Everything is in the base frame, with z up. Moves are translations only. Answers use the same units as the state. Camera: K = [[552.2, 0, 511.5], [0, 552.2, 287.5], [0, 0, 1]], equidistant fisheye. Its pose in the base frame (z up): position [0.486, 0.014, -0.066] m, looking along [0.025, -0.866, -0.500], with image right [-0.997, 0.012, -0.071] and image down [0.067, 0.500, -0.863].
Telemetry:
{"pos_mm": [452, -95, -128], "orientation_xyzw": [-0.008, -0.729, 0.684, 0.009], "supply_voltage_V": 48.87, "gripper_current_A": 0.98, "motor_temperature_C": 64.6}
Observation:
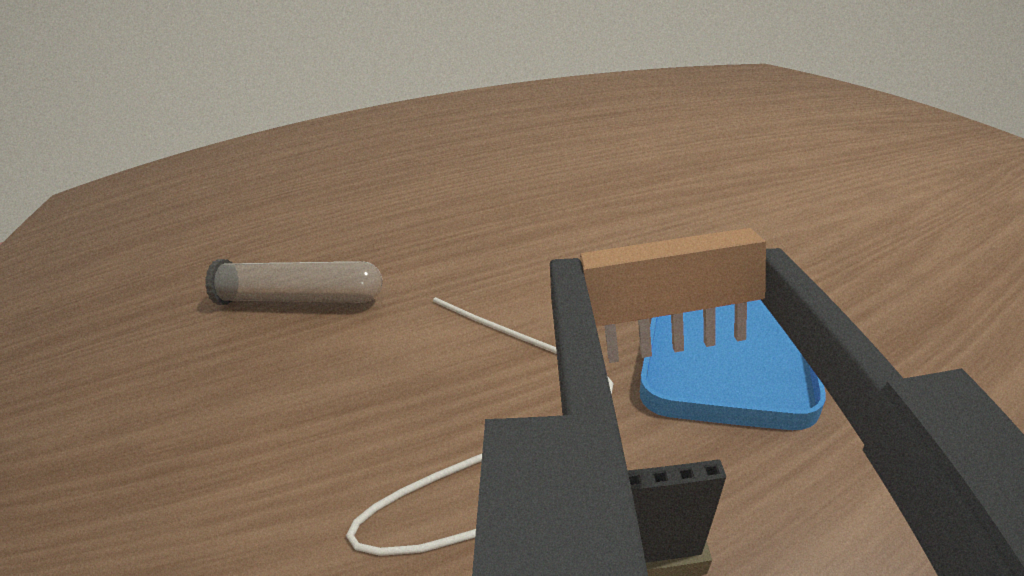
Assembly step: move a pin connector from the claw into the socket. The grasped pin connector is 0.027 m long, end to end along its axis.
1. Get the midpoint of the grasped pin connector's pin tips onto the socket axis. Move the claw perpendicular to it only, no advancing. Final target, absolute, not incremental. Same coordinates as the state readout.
[452, -94, -128]

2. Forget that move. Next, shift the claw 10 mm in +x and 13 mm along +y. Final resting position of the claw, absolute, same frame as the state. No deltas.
[462, -82, -128]
